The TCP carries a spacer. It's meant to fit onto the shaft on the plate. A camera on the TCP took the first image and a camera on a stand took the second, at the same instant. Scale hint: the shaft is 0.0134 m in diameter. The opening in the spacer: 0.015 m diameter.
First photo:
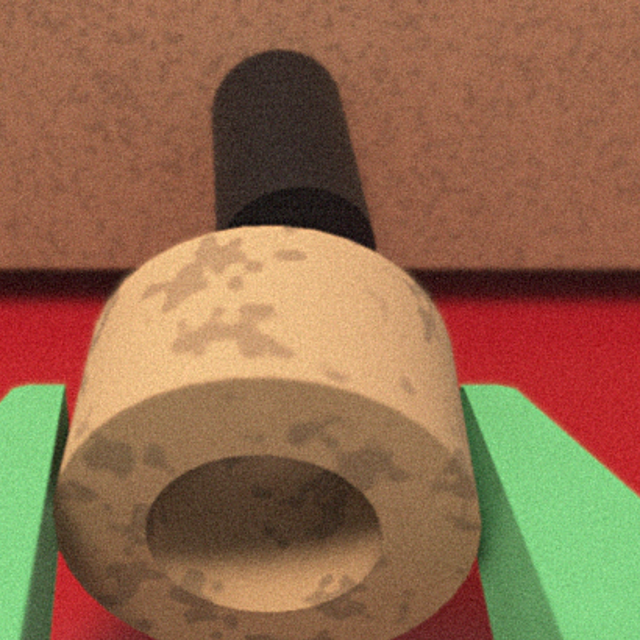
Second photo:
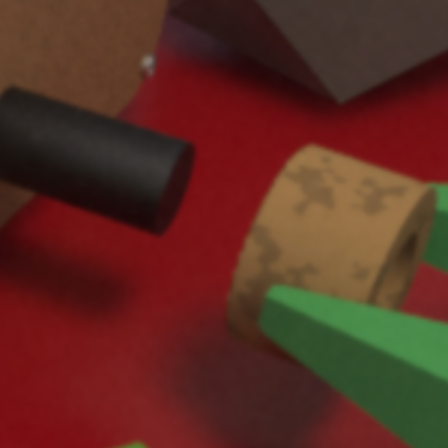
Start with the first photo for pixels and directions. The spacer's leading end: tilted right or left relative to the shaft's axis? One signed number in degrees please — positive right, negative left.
5
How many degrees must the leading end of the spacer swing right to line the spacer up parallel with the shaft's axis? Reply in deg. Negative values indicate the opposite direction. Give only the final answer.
-5
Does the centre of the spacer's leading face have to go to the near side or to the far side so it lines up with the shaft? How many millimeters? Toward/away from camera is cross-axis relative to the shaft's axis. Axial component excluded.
near side, 1 mm
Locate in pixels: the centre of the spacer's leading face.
(268, 379)
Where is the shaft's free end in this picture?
(296, 257)
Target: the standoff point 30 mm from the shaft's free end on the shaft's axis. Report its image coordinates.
(333, 525)
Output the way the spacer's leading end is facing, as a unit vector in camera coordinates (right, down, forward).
[0.08, -0.67, 0.73]
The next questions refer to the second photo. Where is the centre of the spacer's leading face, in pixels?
(272, 242)
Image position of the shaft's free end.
(175, 189)
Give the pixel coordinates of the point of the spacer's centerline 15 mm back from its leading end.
(386, 286)
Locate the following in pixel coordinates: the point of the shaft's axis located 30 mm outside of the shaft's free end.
(400, 265)
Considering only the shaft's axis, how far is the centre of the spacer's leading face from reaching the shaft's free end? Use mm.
15 mm
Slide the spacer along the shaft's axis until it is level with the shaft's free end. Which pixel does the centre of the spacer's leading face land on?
(165, 206)
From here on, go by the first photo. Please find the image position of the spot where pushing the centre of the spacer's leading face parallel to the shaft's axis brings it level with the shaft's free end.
(258, 268)
